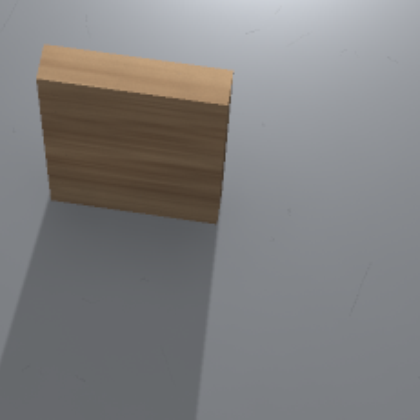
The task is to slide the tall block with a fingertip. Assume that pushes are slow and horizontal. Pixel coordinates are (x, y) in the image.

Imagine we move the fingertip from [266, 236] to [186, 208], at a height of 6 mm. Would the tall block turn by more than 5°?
No.
